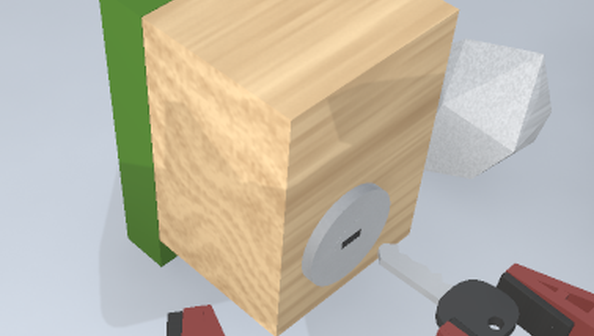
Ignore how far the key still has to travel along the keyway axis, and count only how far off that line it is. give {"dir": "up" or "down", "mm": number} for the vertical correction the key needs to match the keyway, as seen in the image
{"dir": "down", "mm": 2.7}

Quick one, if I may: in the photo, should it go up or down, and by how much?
Down, 2.7 mm
